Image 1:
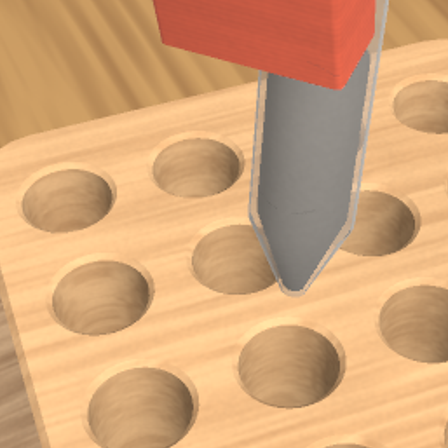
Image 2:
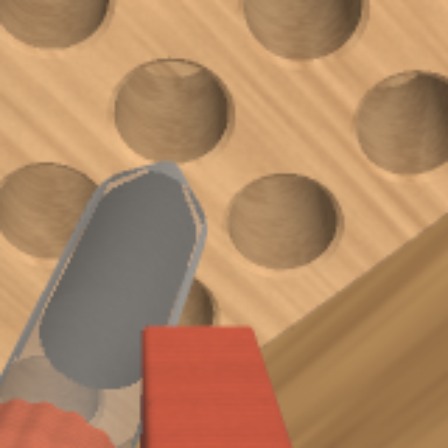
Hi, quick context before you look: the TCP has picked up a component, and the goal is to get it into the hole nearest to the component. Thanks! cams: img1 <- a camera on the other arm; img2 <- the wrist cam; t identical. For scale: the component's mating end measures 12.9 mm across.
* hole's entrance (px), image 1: (288, 361)
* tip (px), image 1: (293, 288)
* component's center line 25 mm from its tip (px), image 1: (312, 119)
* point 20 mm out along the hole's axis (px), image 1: (289, 263)
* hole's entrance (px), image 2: (171, 116)
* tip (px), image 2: (167, 173)
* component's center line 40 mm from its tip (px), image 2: (78, 385)
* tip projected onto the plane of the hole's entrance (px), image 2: (169, 113)
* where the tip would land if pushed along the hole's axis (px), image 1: (292, 360)
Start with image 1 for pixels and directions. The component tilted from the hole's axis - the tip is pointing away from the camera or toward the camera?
toward
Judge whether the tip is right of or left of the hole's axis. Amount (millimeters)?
right, 0.5 mm
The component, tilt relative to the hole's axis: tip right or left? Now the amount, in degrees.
left, 5°
